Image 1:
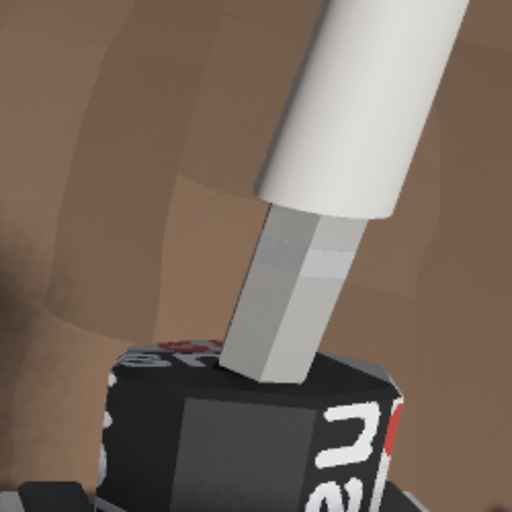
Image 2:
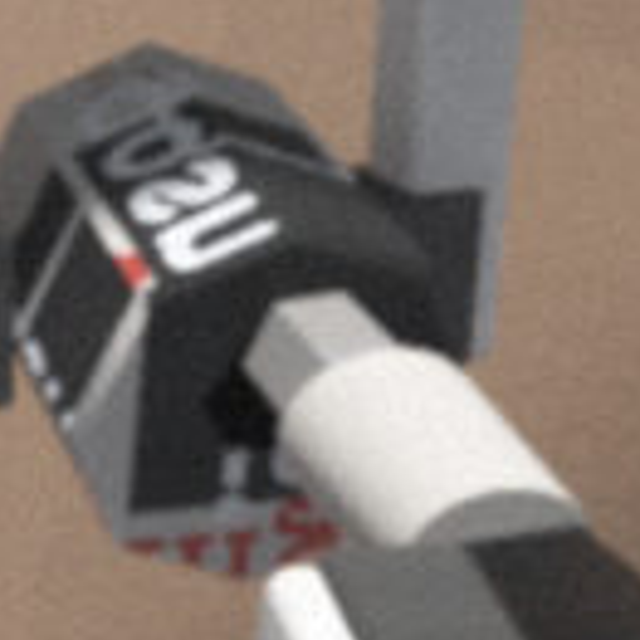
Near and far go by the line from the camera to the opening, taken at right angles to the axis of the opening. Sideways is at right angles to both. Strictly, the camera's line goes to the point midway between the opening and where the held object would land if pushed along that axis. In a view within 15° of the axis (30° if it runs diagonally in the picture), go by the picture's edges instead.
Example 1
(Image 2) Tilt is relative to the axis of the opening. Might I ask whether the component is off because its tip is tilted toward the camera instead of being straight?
No

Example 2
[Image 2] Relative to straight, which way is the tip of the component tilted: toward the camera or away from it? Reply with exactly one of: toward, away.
away

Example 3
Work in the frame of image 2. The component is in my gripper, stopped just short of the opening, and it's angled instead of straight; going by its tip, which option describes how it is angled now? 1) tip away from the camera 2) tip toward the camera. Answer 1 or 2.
1

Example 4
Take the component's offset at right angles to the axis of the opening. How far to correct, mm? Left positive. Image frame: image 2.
4 mm

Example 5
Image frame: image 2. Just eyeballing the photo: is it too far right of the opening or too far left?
It's too far right.

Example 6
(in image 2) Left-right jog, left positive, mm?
4 mm

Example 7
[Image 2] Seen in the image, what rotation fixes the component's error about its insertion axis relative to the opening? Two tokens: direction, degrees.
clockwise 7

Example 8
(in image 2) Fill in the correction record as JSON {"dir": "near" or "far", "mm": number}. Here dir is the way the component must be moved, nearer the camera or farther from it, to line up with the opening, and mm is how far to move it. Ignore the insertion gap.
{"dir": "far", "mm": 2}
